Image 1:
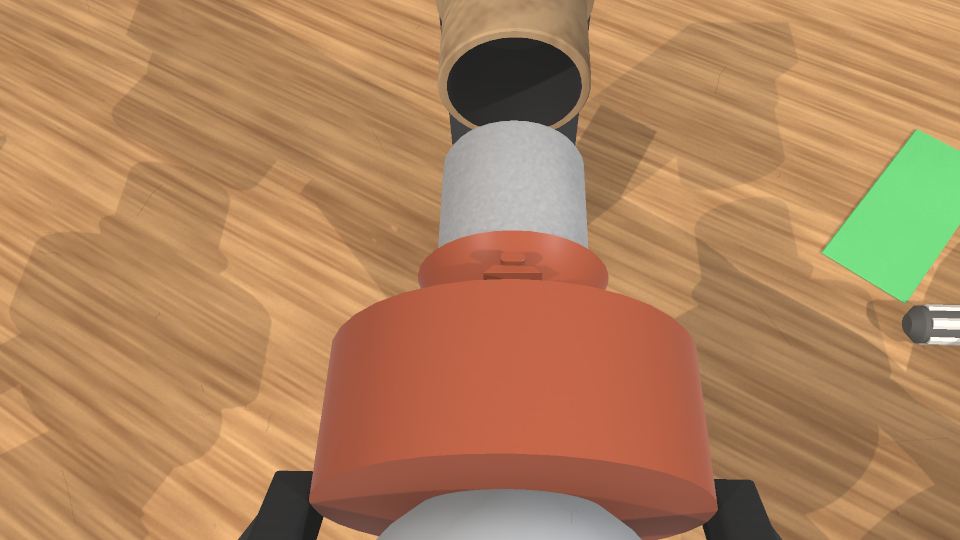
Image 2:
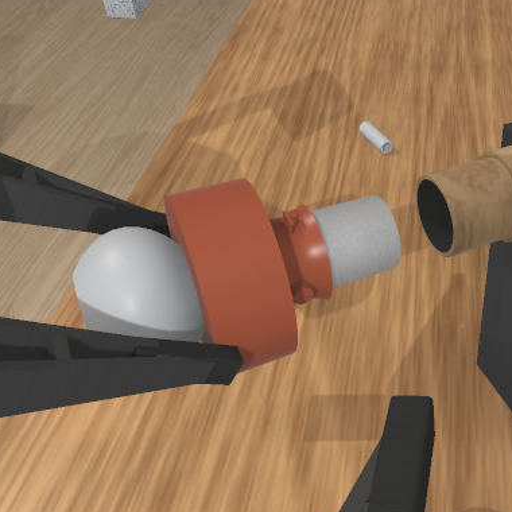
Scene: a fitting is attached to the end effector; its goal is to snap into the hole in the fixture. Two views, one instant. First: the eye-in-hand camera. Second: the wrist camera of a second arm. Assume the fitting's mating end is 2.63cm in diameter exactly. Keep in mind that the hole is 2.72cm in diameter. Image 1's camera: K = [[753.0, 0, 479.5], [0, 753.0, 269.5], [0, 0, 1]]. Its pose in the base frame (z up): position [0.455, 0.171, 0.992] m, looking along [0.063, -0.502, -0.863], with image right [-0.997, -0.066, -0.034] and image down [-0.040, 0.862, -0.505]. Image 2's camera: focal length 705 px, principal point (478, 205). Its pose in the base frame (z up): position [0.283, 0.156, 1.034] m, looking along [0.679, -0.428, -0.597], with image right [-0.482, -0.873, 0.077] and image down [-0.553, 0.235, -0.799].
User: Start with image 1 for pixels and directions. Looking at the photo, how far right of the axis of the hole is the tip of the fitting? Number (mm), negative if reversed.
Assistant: 0

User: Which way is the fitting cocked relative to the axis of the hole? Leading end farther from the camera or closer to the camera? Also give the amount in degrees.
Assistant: 0°
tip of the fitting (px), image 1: (513, 165)
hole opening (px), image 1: (514, 89)
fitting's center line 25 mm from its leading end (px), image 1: (512, 280)
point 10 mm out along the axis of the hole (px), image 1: (513, 127)
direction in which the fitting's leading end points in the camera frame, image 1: [0.03, -0.86, 0.51]
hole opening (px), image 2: (434, 216)
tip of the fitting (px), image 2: (385, 231)
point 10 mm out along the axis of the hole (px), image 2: (409, 223)
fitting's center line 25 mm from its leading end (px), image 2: (315, 251)
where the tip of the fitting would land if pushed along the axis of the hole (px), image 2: (434, 216)
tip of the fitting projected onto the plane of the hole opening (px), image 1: (514, 89)
